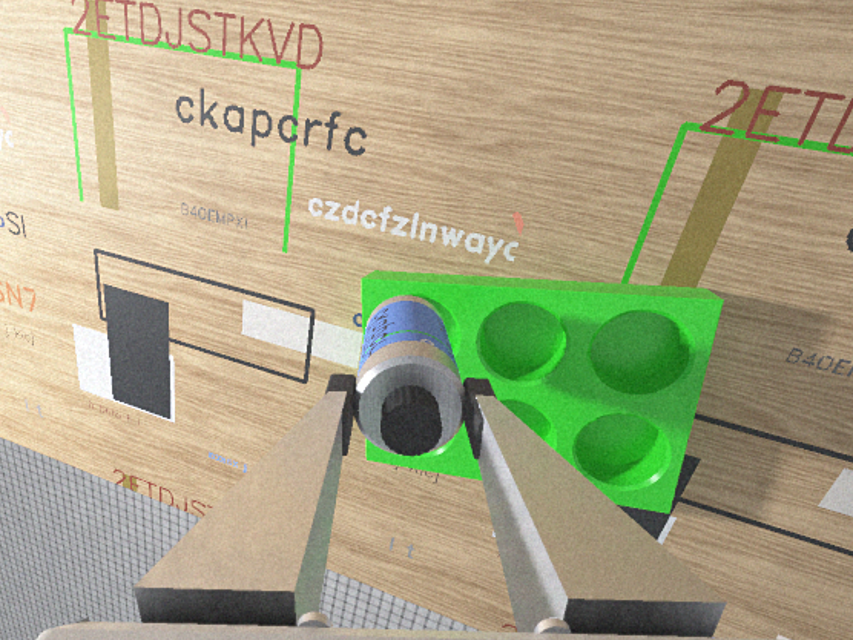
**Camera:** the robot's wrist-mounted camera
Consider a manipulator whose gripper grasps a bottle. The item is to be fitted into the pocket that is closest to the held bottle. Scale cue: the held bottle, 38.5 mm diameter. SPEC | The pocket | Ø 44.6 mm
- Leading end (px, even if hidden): (405, 332)
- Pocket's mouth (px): (418, 335)
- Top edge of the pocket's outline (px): (419, 297)
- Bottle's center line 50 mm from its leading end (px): (408, 376)
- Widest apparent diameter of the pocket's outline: 78 px
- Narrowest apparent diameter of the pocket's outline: 71 px
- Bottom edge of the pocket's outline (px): (417, 371)
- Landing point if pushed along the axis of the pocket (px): (421, 313)
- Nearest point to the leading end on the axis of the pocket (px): (402, 356)
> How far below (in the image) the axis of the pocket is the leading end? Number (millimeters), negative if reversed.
-13
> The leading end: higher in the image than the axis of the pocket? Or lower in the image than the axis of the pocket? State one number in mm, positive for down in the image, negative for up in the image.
-13
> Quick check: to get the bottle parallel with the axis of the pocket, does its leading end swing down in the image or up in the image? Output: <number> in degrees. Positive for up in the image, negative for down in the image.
-1.2
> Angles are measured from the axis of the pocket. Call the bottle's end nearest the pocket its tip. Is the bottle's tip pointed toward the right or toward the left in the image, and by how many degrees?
Toward the left, 16.5°
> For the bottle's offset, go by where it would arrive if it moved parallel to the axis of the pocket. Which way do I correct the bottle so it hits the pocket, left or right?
left
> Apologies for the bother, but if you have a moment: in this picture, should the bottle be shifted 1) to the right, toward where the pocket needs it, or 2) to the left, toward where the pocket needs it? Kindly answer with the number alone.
2
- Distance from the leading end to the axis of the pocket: 13 mm
